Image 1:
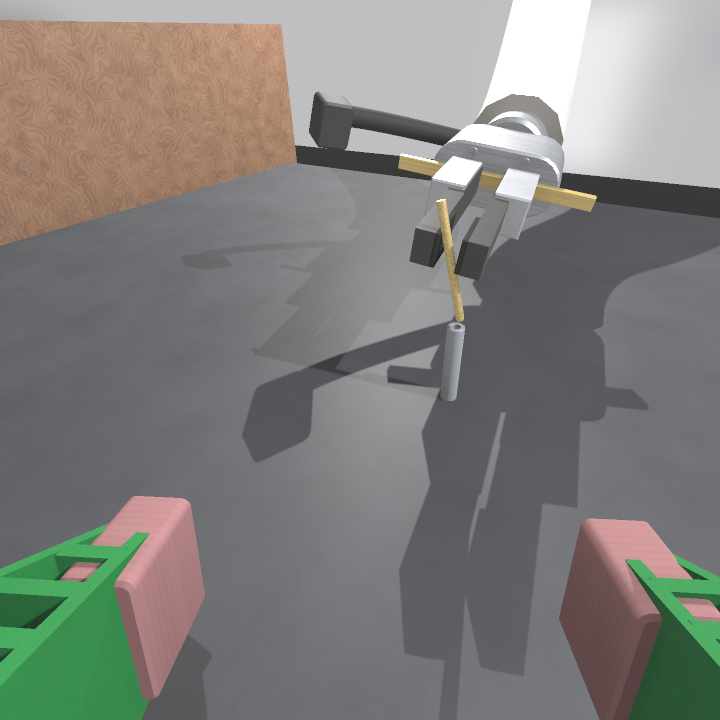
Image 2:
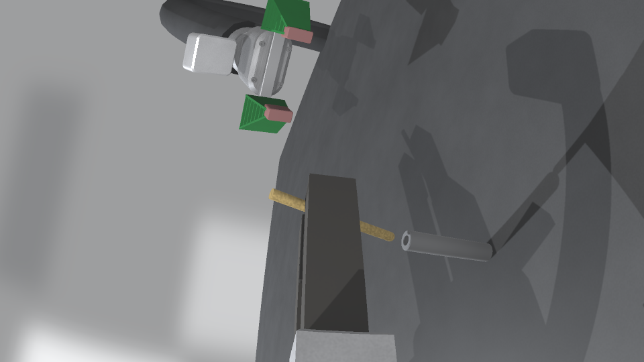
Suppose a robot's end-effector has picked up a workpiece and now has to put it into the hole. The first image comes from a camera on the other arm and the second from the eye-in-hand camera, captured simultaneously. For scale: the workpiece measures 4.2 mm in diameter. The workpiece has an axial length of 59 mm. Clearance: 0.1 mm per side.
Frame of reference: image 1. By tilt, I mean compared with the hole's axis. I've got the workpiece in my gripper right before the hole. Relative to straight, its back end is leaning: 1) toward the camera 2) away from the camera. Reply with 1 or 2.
2
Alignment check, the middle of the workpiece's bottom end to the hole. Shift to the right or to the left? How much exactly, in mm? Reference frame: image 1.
1.9 mm left
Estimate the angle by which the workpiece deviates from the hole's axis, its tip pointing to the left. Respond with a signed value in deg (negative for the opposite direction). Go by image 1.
-14
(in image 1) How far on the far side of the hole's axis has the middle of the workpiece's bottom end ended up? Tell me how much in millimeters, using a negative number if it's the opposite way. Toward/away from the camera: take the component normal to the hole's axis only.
-2.5
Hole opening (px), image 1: (456, 326)
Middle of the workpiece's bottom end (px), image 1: (460, 321)
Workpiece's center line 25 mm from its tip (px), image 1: (452, 274)
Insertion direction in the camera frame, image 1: [0.04, 0.81, 0.59]
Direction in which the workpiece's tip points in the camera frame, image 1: [0.25, 0.86, 0.45]
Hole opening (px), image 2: (405, 240)
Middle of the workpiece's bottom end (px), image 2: (393, 237)
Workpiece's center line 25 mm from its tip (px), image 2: (347, 221)
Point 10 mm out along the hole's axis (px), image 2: (385, 236)
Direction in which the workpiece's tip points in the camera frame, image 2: [0.84, 0.34, 0.41]
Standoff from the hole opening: 4.7 mm
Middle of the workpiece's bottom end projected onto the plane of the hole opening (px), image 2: (402, 239)
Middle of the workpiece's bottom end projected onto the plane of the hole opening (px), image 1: (459, 329)
